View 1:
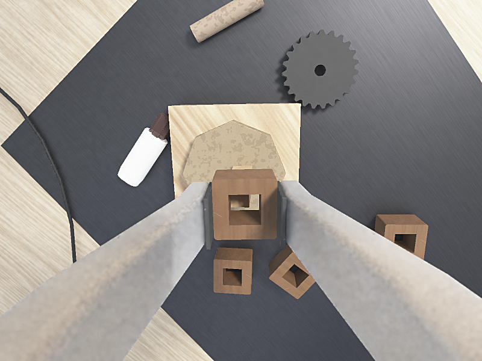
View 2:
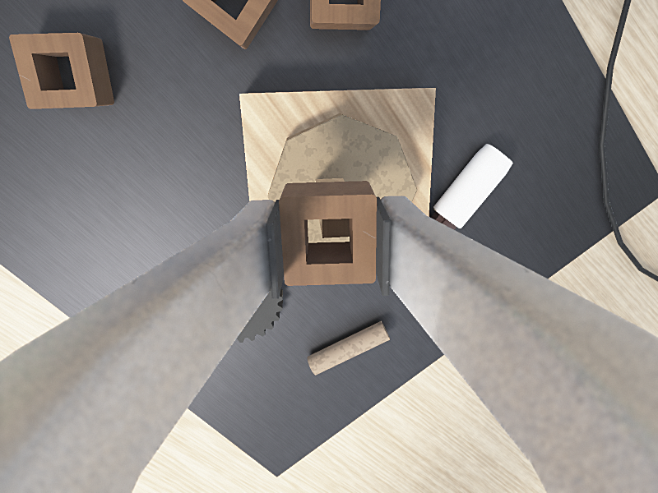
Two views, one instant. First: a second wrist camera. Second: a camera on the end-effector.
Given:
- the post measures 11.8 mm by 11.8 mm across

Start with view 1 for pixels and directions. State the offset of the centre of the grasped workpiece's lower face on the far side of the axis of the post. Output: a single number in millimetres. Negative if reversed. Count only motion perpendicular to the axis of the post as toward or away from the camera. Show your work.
View 1: leading end at (244, 196), post at (237, 196)
View 2: leading end at (328, 222), post at (339, 220)
Let g be the gap along the axis, d the offset away from view 1's camera, and s the offset to the right in view 1
s ≈ 3.7 mm
In view 1 it looks -0.8 mm out along the axis: 0.32 g + 0.95 d - 0.03 s = -0.8
In view 2 it looks -0.6 mm out along the axis: 0.3 g - 0.82 d - 0.49 s = -0.6
Solving: g = 1.1 mm, d = -1.1 mm
Answer: -1.1
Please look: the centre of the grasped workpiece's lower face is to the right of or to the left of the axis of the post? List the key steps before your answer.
Leading end at (244, 196), post at (237, 196)
Gap along the axis ≈ 1.1 mm
Pushed straight on, it lands at (244, 195)
Its miss has a component of 7.4 px right
Scale that way ≈ 2.02 px/mm
Offset = 7.4 / 2.02 = 3.7 mm
Answer: Right
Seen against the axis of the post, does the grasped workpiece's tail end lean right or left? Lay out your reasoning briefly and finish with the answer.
Leading end at (244, 196)
10 mm back along its center line: (244, 203)
If it were straight, that would be at (243, 203)
The difference has a component of 1.4 px right
At about 2.17 px/mm, that's 1.4 / 2.17 = 0.6 mm
Its tail end leans asin(0.6 / 10) = 3° that way, so its leading end points left
Answer: Right
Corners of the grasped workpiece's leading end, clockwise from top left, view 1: (215, 169), (273, 168), (272, 222), (217, 223)
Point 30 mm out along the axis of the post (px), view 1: (230, 218)
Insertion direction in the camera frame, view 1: [0.07, -0.26, 0.96]
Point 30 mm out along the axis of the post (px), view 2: (350, 252)
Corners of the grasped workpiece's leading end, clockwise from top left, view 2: (284, 183), (369, 180), (369, 259), (289, 262)
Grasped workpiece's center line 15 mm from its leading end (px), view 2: (328, 237)
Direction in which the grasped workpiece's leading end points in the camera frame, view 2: [-0.01, -0.35, 0.94]
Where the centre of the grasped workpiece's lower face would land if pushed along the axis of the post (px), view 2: (328, 221)
